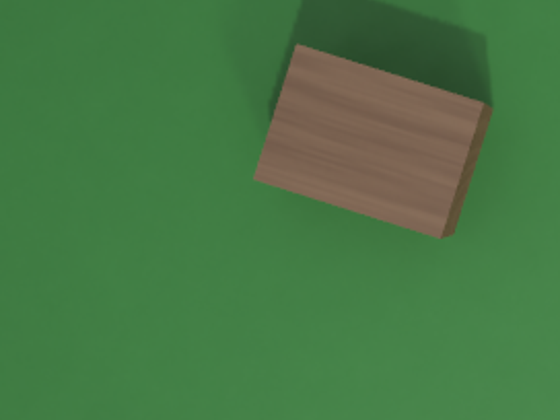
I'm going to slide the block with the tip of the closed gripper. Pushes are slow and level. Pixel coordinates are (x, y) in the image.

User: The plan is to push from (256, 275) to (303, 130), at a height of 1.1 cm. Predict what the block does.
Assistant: It slides, and turns clockwise by about 30° (seen from above).
